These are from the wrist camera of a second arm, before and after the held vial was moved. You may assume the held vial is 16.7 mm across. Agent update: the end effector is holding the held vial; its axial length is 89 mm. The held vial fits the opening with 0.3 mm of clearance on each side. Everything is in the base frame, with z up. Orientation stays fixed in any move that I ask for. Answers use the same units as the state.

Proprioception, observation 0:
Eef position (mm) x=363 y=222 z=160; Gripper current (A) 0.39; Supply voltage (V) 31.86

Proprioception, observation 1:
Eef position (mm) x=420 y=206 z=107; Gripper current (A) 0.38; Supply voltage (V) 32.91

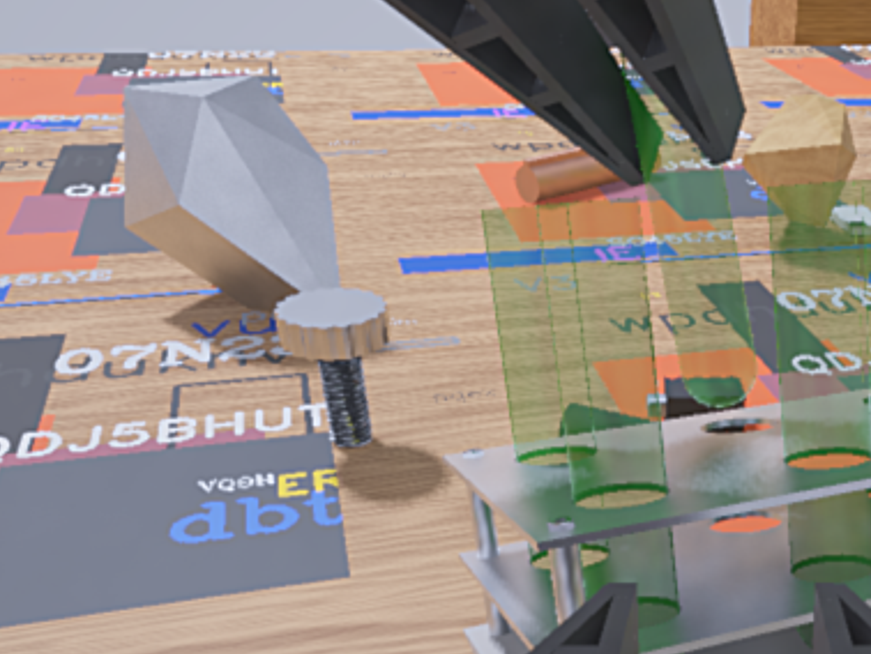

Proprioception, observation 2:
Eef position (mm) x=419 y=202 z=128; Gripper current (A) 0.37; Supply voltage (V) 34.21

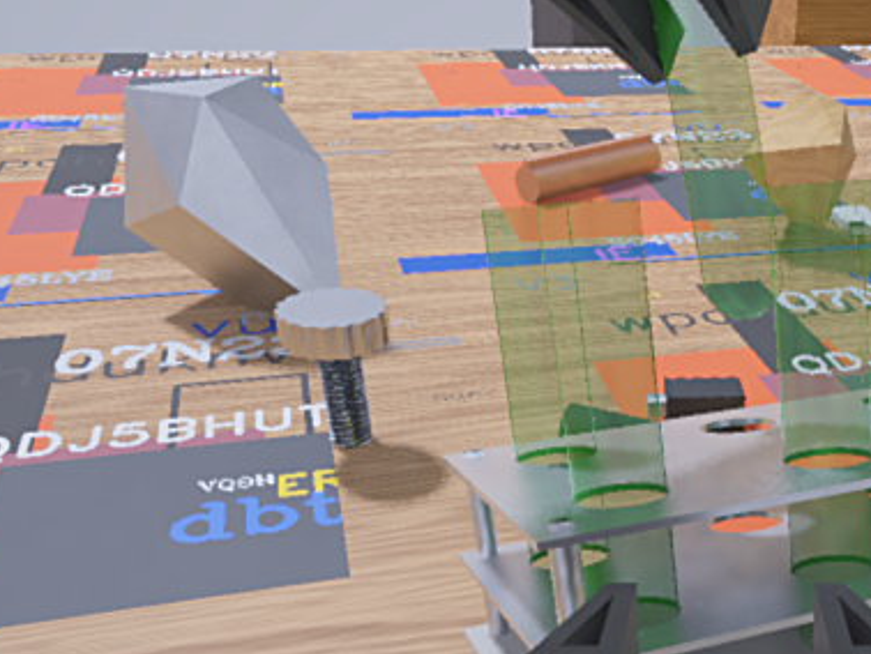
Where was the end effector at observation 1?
x=420 y=206 z=107
